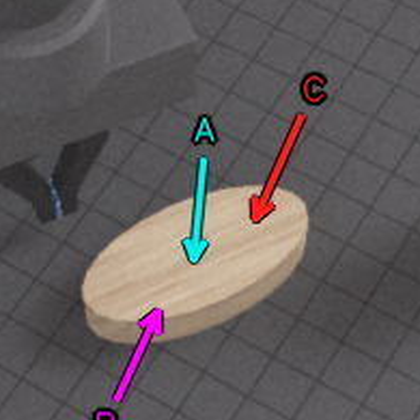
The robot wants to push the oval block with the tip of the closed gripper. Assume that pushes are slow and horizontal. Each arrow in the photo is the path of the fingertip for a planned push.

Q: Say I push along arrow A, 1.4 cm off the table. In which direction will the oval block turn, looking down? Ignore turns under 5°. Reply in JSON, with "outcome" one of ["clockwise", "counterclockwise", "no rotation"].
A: {"outcome": "no rotation"}
